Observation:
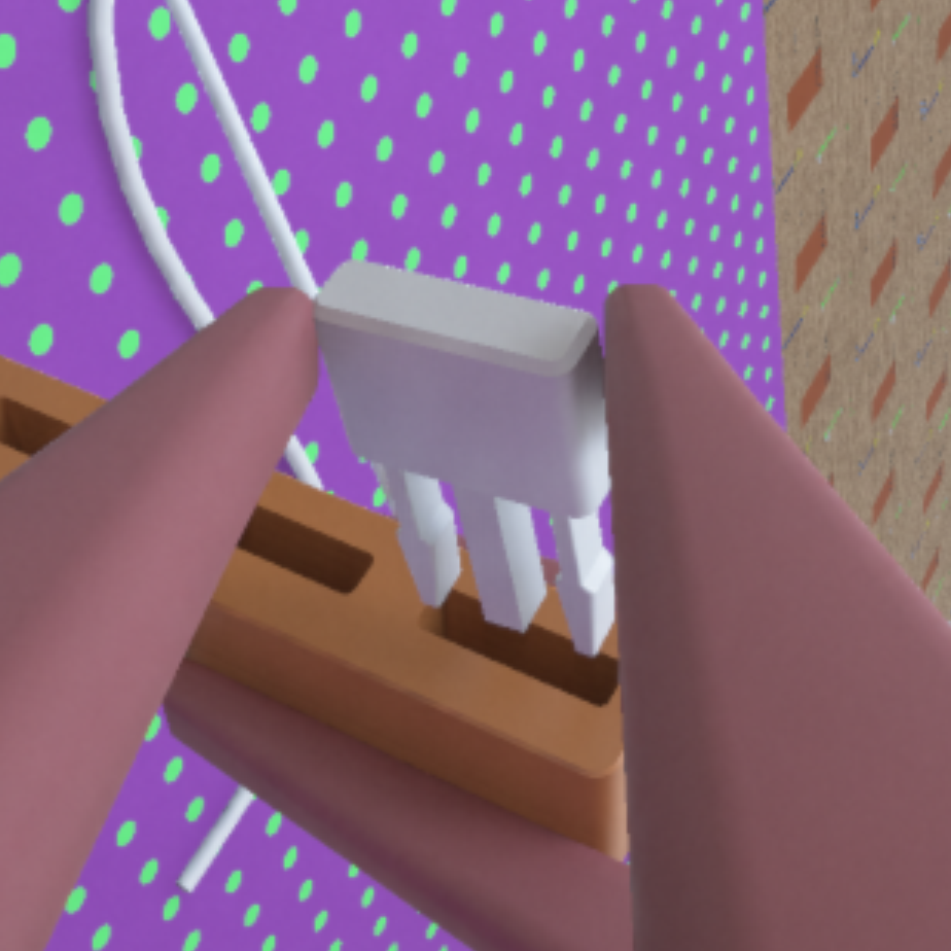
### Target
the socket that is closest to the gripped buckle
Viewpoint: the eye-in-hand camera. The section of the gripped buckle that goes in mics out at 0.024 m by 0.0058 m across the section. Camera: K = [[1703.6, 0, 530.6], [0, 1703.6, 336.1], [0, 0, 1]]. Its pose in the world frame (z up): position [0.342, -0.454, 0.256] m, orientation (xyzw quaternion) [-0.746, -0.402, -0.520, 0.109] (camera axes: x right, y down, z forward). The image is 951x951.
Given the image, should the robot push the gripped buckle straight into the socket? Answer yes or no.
No. Tilt the gripped buckle's tail end 6° right and 4° to the near side, pivoting on its leading end. Twist it 2° clockwise, as seen from its tail end. Then slide it straight in.
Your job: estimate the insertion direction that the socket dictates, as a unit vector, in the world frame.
[0.99, 0.00, -0.13]
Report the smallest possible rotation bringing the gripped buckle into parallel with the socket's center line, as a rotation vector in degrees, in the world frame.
[0, 7, 0]
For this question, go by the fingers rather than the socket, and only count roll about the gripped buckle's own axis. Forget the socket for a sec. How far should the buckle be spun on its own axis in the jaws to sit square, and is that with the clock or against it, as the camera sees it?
25 degrees against the clock
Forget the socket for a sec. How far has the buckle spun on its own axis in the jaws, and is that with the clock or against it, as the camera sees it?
25 degrees with the clock
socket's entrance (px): [520, 644]
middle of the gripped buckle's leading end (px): [516, 609]
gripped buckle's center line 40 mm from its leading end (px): [458, 353]
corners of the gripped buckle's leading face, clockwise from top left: [444, 563], [615, 616], [594, 657], [420, 602]
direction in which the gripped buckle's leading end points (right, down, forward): [0.13, 0.72, 0.68]
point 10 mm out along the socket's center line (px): [517, 595]
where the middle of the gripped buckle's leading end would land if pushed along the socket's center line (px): [519, 646]
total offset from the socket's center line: 0.3 mm
